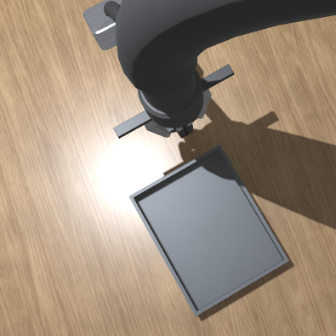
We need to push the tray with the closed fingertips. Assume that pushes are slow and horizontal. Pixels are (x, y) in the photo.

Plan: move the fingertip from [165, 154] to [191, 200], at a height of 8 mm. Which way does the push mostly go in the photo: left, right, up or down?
down

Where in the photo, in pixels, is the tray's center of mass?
[208, 229]

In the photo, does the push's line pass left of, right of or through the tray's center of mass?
Through it

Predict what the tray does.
It slides along with almost no turn.
